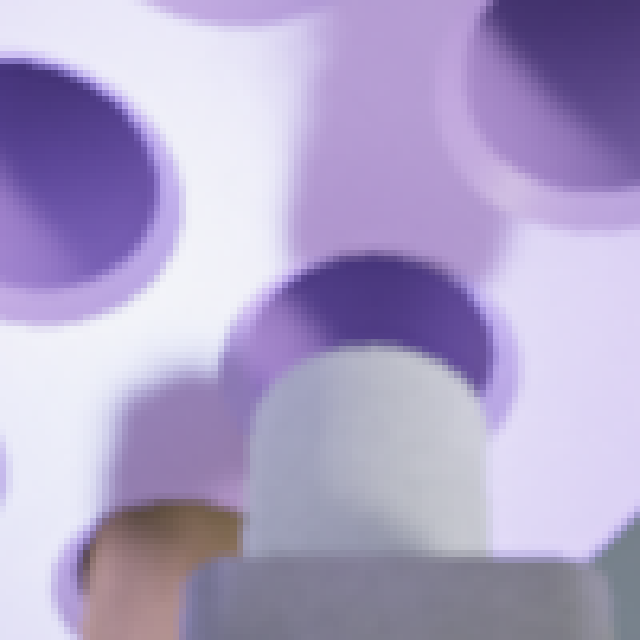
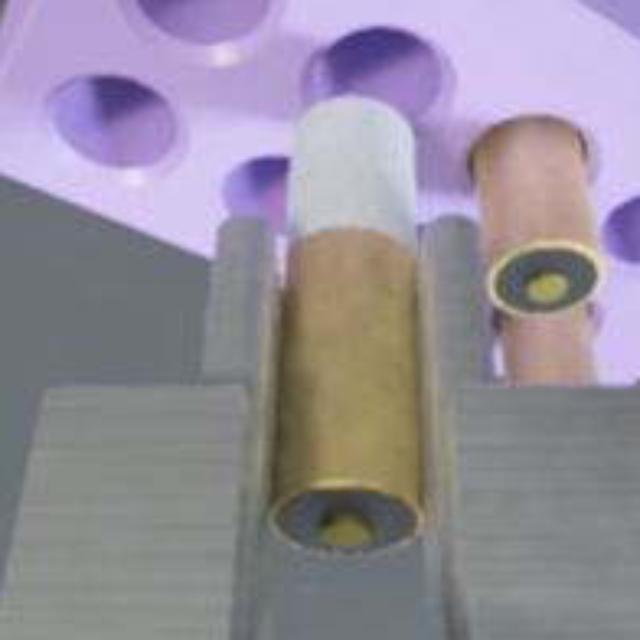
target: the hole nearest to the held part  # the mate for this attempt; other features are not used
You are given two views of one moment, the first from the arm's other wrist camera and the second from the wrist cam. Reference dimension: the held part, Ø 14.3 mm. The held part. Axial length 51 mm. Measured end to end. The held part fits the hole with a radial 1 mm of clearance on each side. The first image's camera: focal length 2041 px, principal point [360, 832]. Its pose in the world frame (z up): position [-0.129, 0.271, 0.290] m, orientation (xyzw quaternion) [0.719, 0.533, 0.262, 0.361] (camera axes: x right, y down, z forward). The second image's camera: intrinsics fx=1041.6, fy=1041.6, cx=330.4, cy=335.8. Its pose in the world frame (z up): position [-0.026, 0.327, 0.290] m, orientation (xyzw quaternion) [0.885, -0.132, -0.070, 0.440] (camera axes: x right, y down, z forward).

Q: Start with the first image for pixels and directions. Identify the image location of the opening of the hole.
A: [370, 374]
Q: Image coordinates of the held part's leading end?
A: [369, 437]
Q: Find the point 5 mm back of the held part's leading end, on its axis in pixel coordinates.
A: [369, 494]
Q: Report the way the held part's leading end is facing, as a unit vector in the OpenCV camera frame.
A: [0.01, -0.79, 0.61]
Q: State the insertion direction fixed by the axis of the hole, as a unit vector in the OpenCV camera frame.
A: [0.01, -0.80, 0.60]
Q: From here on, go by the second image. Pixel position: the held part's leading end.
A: [352, 141]
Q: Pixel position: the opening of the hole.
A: [378, 89]
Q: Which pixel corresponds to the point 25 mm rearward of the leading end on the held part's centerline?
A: [349, 306]
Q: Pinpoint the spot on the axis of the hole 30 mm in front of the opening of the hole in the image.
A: [383, 273]
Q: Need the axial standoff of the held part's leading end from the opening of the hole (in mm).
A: 9.6 mm
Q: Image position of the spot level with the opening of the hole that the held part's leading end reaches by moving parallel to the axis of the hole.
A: [351, 89]
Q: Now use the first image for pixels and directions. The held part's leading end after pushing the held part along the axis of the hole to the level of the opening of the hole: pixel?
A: [370, 334]
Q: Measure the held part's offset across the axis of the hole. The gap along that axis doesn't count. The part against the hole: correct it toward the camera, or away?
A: away
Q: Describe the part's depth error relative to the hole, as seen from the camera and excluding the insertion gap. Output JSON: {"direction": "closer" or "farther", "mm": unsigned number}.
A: {"direction": "closer", "mm": 3.3}
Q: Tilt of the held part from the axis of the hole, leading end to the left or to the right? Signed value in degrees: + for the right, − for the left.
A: 0
